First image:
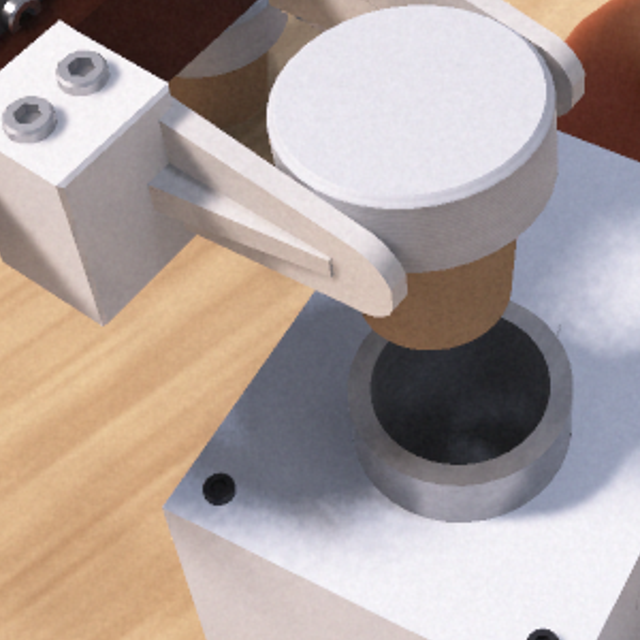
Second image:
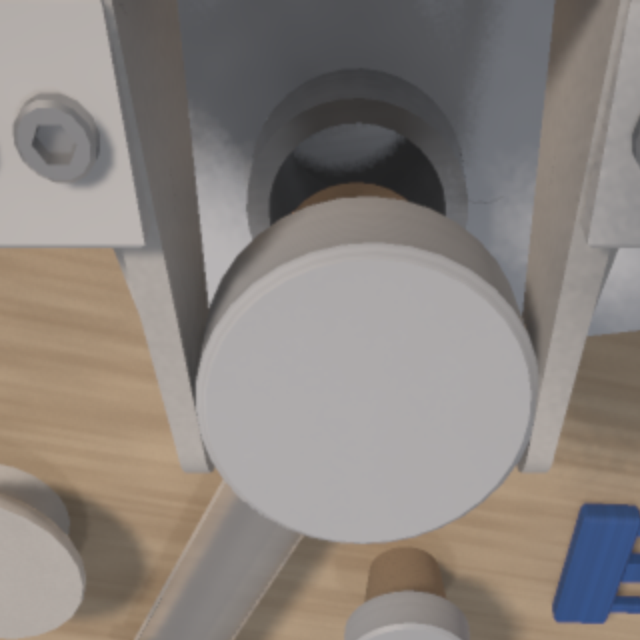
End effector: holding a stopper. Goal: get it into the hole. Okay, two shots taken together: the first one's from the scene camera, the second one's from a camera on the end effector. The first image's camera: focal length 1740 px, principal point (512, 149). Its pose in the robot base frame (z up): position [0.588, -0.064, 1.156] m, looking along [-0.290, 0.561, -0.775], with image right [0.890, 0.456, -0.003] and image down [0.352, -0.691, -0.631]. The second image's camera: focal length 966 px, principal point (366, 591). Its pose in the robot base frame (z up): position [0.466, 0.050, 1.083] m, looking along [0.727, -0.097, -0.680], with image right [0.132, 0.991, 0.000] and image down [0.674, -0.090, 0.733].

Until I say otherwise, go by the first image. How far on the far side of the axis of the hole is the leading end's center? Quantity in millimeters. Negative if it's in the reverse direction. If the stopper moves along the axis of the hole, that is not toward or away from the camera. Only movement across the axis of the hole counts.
2.0

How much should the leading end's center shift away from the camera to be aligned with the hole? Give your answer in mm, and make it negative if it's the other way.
-2.0

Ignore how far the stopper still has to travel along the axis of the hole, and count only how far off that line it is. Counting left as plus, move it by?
-2.6 mm

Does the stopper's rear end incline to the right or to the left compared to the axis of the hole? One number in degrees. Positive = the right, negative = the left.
-2

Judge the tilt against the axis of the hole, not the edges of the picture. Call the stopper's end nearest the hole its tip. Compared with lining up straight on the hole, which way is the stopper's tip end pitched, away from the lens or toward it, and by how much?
Toward the lens, 5°

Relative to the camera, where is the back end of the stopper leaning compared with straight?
Away from the camera
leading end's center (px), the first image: (434, 288)
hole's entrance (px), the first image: (460, 384)
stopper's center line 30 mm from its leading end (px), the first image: (412, 117)
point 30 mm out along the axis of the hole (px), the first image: (453, 251)
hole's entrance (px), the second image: (357, 214)
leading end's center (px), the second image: (355, 265)
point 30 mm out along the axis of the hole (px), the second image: (355, 338)
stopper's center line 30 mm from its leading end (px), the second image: (367, 397)
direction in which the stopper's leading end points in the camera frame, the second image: [-0.05, -0.67, 0.74]
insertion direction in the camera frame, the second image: [0.00, -0.73, 0.68]
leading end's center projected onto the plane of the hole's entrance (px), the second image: (356, 190)
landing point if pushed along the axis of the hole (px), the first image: (440, 372)

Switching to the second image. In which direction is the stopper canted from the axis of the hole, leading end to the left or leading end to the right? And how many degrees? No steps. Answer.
left, 2 degrees

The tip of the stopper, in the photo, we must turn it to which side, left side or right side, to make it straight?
right

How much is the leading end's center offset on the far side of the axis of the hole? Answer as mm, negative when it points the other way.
-3.3
